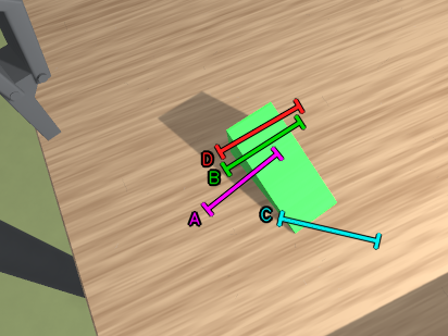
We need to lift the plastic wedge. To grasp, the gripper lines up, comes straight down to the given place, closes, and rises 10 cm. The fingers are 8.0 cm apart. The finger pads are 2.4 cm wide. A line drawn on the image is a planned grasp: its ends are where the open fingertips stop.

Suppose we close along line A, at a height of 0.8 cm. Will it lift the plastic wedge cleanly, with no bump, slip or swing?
No
